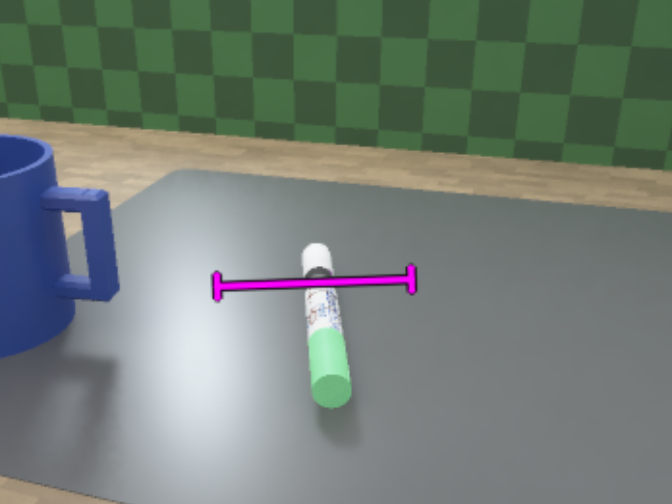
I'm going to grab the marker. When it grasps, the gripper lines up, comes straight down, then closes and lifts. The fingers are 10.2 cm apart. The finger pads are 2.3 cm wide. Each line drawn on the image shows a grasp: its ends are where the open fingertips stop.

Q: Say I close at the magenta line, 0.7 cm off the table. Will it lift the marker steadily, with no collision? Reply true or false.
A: true
